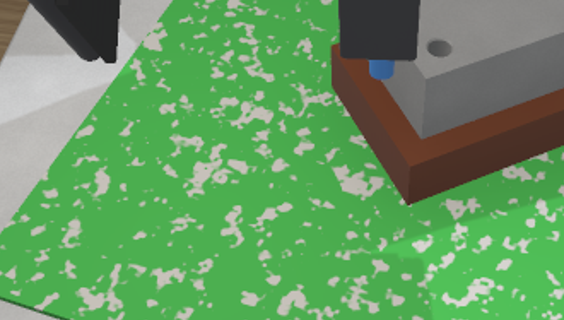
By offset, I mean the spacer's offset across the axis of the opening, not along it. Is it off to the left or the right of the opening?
left
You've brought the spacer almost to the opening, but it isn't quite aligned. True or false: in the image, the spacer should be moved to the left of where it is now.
False
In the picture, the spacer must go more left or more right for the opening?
More right
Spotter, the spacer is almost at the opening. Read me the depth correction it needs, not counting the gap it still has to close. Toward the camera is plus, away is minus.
-16.3 mm
